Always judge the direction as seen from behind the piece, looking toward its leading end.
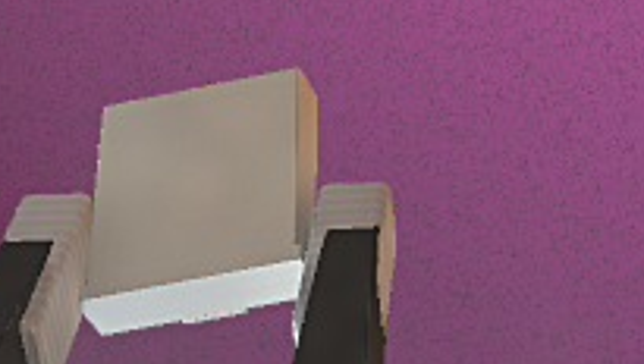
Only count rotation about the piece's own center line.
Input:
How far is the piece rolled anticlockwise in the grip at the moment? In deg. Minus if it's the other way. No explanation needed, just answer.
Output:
12
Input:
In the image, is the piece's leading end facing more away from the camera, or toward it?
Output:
Away
